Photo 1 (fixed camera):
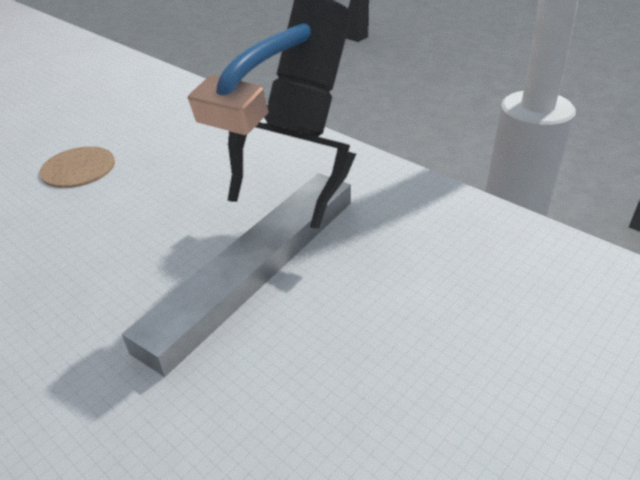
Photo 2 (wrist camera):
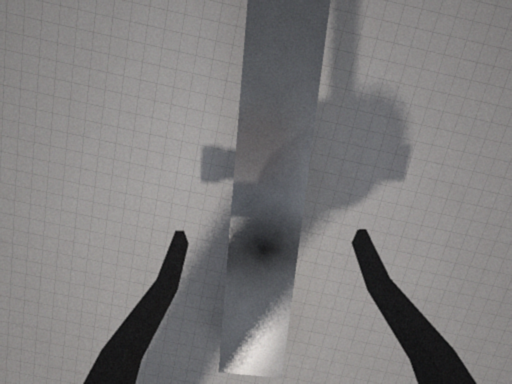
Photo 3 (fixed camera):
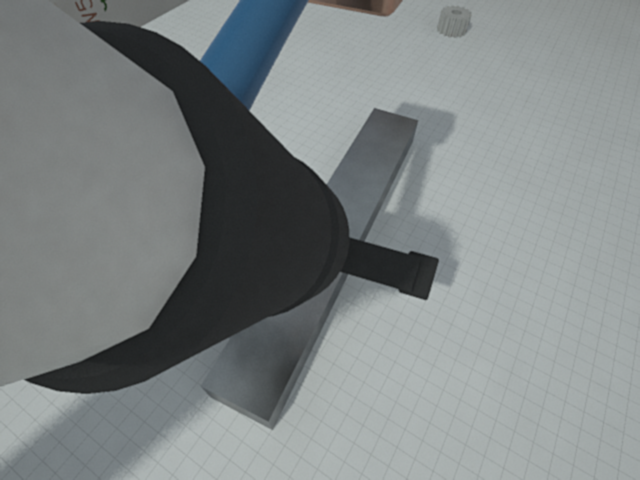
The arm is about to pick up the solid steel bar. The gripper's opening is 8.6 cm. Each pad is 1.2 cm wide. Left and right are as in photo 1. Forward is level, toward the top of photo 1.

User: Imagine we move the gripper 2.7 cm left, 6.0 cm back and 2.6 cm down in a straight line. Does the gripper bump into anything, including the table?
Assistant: No.
